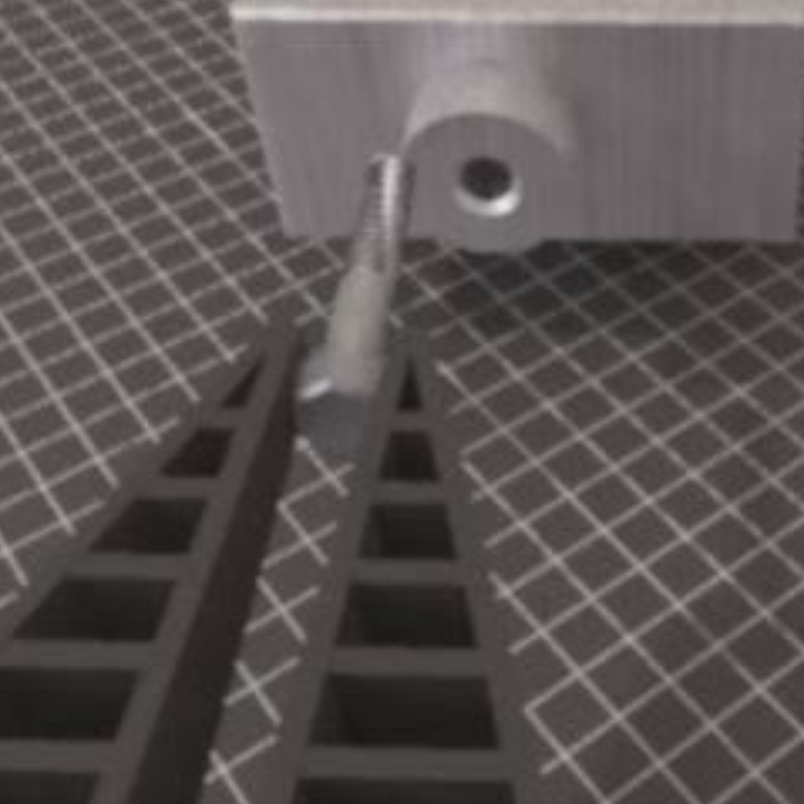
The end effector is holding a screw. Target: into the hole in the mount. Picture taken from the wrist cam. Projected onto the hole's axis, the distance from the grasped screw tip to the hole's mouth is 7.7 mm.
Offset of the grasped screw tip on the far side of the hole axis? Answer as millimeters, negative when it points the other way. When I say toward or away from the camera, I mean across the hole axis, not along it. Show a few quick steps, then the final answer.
Tip at [393, 172], hole at [485, 185]
Gap along the axis ≈ 7.7 mm
Pushed straight in, it lands at [403, 135]
Its miss has a component of 29.5 px nearer to the camera
Scale that way ≈ 6.24 px/mm
Offset = 29.5 / 6.24 = 4.7 mm
Final answer: -4.7

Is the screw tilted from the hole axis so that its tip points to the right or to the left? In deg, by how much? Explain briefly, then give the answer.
Tip at [393, 172]
30 mm back along its center line: [355, 340]
If it were straight, that would be at [348, 341]
The difference has a component of 6.1 px to the right
At about 9.71 px/mm, that's 6.1 / 9.71 = 0.6 mm
Its tail end leans asin(0.6 / 30) = 1° that way, so its tip points to the left
Final answer: 1° left

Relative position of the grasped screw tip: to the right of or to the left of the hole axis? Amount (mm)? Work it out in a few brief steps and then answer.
Tip at [393, 172], hole at [485, 185]
Gap along the axis ≈ 7.7 mm
Pushed straight in, it lands at [403, 135]
Its miss has a component of 90.7 px to the left
Scale that way ≈ 7.96 px/mm
Offset = 90.7 / 7.96 = 11.4 mm
Final answer: 11.4 mm left
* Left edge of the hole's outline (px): [458, 179]
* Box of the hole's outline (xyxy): [458, 163, 512, 207]
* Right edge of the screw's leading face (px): [417, 177]
